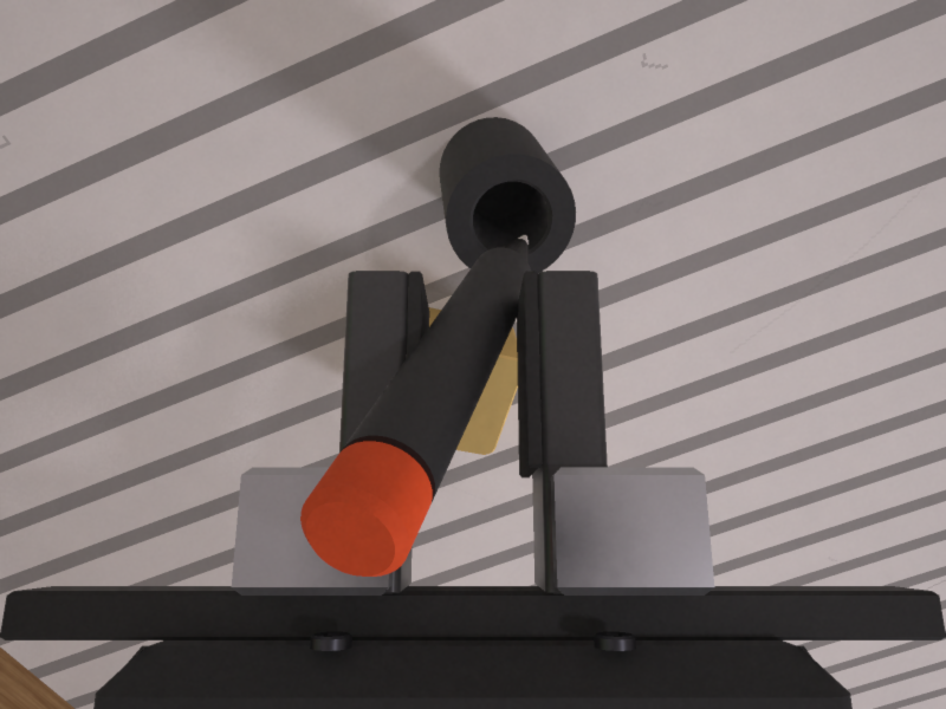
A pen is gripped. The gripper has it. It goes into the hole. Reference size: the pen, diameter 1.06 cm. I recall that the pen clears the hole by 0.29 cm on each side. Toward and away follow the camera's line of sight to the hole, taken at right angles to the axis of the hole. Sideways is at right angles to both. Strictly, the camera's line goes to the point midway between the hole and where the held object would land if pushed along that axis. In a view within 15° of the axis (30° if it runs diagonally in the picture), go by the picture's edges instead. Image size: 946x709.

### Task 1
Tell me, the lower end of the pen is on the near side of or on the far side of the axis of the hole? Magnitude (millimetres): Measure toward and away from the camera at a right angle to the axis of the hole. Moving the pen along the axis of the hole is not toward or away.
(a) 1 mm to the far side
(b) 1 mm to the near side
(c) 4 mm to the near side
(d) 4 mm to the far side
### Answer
a
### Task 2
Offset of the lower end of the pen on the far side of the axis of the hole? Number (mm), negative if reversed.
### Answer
1
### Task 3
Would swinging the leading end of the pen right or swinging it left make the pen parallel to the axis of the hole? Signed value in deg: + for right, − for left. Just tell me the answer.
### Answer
-16
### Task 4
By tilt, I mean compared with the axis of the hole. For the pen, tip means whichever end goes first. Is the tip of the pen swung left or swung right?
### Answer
It's swung right.
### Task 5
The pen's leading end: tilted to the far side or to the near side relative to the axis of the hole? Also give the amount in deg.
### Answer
9° to the far side
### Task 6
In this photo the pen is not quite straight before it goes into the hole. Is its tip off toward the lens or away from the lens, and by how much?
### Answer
Away from the lens, 9°
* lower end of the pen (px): (525, 237)
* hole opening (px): (511, 220)
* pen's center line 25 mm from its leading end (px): (499, 281)
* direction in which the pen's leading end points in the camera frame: [0.24, -0.45, 0.86]
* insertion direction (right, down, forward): [-0.08, -0.50, 0.86]
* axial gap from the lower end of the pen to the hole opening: 8 mm
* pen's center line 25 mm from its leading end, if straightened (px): (546, 288)
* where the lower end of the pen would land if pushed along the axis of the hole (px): (519, 223)
